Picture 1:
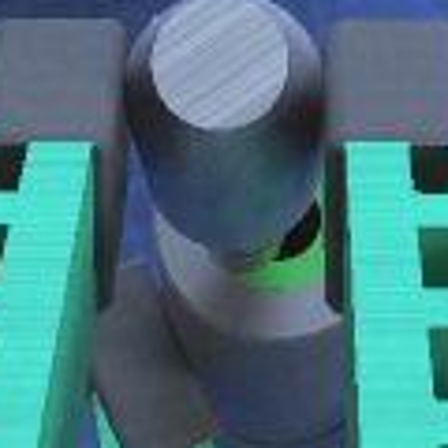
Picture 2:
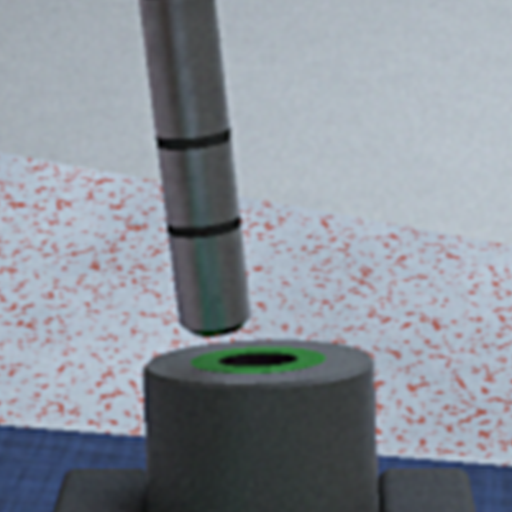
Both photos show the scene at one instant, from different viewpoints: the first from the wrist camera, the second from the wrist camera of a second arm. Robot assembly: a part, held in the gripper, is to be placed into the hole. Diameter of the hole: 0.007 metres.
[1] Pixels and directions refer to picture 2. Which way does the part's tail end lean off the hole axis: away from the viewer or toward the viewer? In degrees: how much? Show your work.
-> If it were straight, the part would be seen about 80° from end-on
It's seen about 73° from end-on
Its tail end leans 80 - 73 = 7° toward the viewer, so its tip points away from the viewer
So: Toward, 7 degrees

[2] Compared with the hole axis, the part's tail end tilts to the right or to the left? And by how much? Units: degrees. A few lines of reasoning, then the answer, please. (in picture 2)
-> Tip at (216, 329)
20 mm back along its center line: (189, 100)
If it were straight, that would be at (208, 95)
The difference has a component of 18.5 px to the left
At about 11.97 px/mm, that's 18.5 / 11.97 = 1.5 mm
Its tail end leans asin(1.5 / 20) = 4° that way, so its tip points to the right
So: Left, 4 degrees

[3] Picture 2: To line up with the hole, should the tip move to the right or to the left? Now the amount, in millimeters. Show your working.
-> Tip at (216, 329), hole at (258, 360)
Gap along the axis ≈ 3.0 mm
Pushed straight in, it lands at (217, 363)
Its miss has a component of 40.5 px to the left
Scale that way ≈ 11.59 px/mm
Offset = 40.5 / 11.59 = 3.5 mm
So: Right, 3.5 mm
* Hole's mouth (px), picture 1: (278, 218)
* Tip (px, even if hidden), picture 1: (243, 235)
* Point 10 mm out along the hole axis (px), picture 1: (277, 176)
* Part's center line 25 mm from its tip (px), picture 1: (235, 174)
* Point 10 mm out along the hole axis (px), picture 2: (254, 245)
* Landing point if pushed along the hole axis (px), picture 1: (243, 247)

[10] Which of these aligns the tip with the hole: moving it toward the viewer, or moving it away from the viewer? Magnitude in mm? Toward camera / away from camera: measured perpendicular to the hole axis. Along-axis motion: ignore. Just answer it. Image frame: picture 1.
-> Away, 2.3 mm
